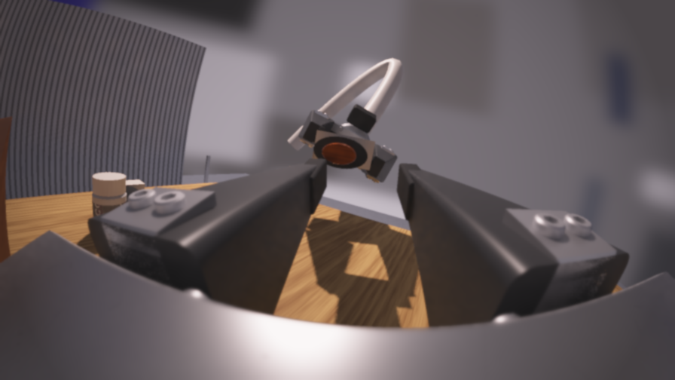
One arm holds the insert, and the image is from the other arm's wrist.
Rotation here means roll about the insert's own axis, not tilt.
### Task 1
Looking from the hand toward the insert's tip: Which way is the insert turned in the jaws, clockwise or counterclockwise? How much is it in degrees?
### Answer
Clockwise, 17.6 deg

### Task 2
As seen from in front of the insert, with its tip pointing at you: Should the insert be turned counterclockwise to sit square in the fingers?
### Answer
No
